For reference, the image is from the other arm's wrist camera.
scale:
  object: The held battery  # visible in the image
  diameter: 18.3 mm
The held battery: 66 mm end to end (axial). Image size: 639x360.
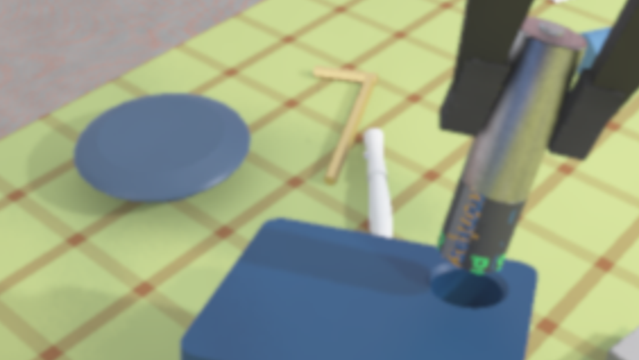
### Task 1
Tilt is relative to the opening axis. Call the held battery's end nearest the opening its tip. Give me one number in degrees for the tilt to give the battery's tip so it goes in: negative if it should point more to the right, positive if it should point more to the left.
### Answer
-11°
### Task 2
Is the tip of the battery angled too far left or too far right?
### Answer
Too far left
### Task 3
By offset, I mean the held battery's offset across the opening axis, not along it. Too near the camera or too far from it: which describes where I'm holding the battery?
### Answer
Too near the camera.
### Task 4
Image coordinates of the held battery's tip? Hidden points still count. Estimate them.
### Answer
x=469, y=253
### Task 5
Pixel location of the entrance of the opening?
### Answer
x=467, y=284
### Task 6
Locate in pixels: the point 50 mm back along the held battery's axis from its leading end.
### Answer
x=530, y=87
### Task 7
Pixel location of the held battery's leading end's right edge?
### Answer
x=502, y=263
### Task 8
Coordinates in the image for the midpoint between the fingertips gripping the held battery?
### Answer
x=511, y=136
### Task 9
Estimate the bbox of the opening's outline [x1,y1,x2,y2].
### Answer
[431, 265, 503, 305]
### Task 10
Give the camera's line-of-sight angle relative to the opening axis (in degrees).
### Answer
57 deg
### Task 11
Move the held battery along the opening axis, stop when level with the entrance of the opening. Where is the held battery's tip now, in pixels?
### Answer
x=464, y=290
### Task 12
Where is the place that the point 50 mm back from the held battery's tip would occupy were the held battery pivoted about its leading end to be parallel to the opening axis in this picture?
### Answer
x=491, y=78
